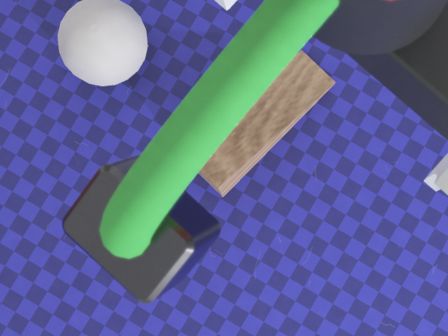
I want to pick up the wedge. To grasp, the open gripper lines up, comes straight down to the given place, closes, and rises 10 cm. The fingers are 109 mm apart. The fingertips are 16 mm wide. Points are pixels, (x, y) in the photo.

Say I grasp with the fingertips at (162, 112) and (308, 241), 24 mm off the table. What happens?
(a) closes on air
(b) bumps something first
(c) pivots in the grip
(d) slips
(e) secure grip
e
